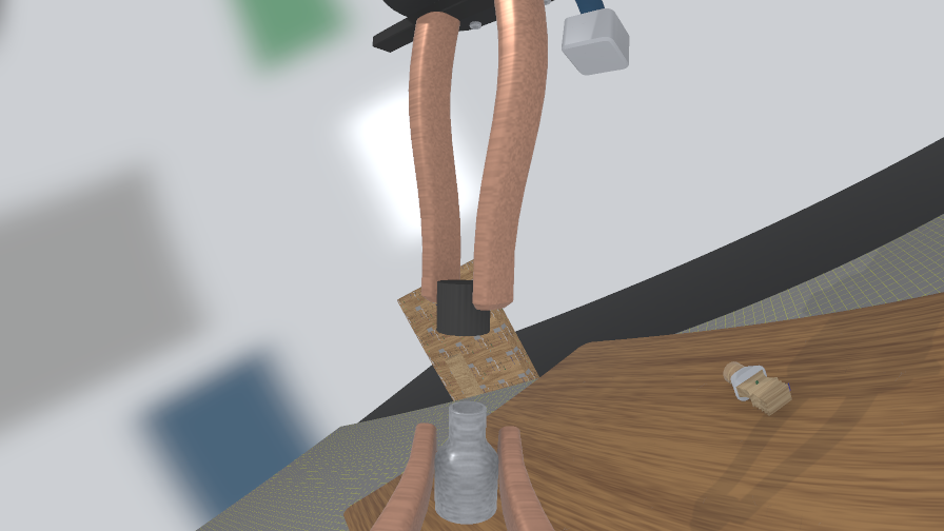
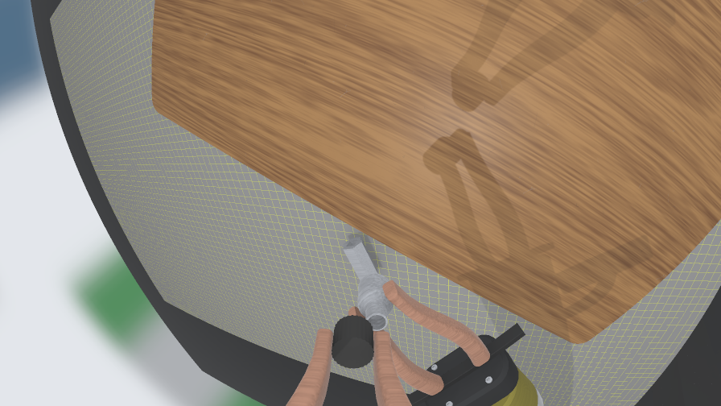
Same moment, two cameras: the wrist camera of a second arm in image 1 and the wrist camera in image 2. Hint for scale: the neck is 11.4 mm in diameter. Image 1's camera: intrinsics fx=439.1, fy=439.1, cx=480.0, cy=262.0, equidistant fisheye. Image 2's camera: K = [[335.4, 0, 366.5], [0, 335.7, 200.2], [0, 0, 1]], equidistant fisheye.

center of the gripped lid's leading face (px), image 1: [463, 330]
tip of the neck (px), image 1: [467, 407]
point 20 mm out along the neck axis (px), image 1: [469, 343]
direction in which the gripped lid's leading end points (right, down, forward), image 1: [-0.03, 1.00, 0.04]
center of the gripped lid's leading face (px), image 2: [353, 330]
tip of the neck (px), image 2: [376, 322]
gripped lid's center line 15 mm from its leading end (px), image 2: [352, 352]
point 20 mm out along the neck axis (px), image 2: [378, 346]
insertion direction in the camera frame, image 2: [-0.01, -0.25, 0.97]
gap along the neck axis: 20.9 mm
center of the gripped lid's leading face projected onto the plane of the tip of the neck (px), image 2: [354, 306]
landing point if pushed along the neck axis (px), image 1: [461, 391]

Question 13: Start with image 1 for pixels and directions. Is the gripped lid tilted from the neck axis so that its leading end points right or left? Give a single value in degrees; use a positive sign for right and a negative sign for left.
0.0

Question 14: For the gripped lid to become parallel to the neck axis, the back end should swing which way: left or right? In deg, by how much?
0.0°

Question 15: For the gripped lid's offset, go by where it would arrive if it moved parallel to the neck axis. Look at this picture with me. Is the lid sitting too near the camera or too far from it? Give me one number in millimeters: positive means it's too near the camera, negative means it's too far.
-14.9 mm

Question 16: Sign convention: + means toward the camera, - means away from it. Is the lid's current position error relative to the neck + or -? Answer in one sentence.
The error is -.
